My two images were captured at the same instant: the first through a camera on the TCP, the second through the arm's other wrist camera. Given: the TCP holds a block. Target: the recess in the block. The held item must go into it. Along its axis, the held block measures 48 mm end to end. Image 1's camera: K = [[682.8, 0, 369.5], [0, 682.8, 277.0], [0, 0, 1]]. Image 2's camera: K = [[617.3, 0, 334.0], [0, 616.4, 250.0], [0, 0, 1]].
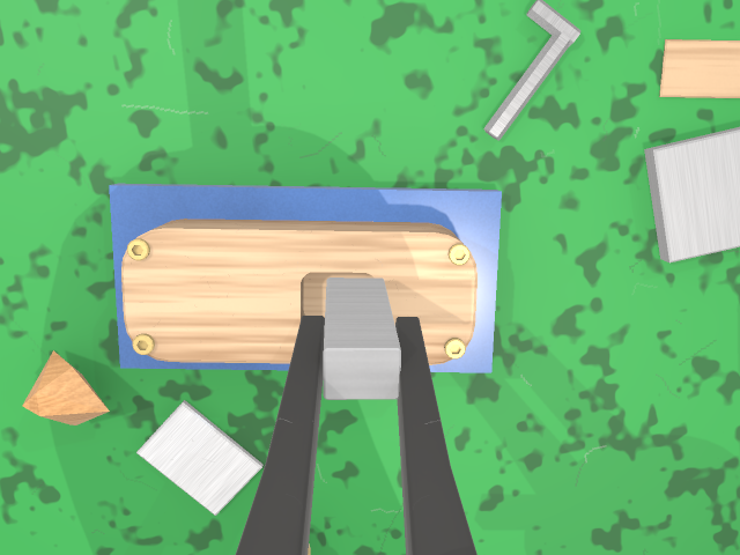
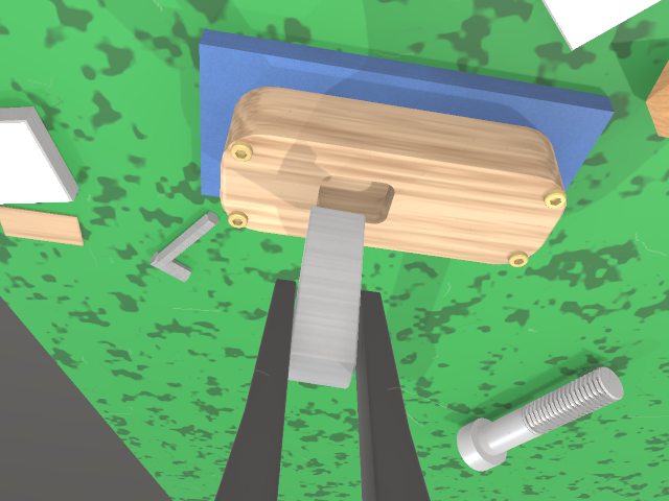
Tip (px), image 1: (355, 297)
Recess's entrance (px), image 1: (338, 302)
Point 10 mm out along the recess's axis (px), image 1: (337, 311)
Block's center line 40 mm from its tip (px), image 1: (360, 358)
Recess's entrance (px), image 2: (354, 200)
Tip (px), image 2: (335, 224)
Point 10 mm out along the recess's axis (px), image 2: (353, 227)
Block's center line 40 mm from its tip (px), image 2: (322, 342)
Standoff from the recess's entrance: 6.9 mm
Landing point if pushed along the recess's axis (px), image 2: (336, 206)
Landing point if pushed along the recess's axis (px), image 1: (355, 291)
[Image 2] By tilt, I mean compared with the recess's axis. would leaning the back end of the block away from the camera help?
yes
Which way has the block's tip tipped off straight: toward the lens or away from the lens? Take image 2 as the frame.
Away from the lens, by 4.6°.
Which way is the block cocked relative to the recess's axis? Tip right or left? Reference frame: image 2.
Right
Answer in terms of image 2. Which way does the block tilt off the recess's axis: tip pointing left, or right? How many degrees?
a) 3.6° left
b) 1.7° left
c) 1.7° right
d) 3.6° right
c
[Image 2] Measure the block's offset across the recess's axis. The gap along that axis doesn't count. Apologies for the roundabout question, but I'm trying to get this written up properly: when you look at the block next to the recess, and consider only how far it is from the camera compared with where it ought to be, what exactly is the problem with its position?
It's too far from the camera
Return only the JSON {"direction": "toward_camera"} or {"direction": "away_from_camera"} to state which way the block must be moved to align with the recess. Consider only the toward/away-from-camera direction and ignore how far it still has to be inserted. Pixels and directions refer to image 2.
{"direction": "toward_camera"}
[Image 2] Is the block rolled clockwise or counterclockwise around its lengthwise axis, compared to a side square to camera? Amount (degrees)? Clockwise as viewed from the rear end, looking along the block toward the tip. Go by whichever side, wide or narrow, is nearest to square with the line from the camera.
Clockwise, 4.6°
